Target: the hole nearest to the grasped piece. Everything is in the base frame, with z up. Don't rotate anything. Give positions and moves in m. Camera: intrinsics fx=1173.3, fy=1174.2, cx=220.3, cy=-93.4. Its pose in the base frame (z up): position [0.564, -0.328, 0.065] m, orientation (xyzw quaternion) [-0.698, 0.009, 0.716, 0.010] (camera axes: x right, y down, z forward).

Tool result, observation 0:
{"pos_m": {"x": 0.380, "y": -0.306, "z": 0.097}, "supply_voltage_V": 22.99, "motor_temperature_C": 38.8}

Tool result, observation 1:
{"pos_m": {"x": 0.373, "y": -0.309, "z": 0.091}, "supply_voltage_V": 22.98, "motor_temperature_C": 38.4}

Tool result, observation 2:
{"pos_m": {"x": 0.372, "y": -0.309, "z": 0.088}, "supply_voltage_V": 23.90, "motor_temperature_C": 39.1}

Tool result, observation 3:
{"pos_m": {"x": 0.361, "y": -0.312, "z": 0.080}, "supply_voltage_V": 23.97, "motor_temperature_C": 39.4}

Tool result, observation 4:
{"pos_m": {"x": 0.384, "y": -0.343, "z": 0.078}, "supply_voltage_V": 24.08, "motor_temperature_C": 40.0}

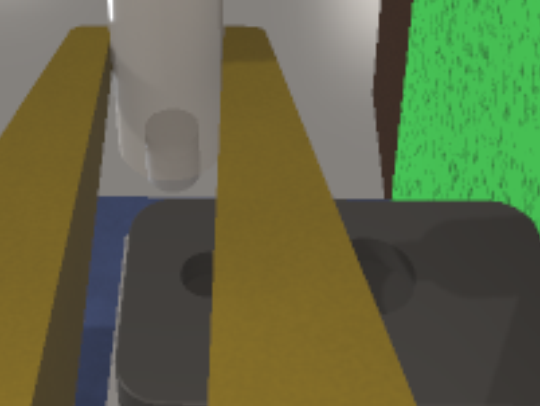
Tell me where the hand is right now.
{"x": 0.384, "y": -0.343, "z": 0.078}
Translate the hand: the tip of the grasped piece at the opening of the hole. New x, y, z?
{"x": 0.370, "y": -0.363, "z": 0.073}
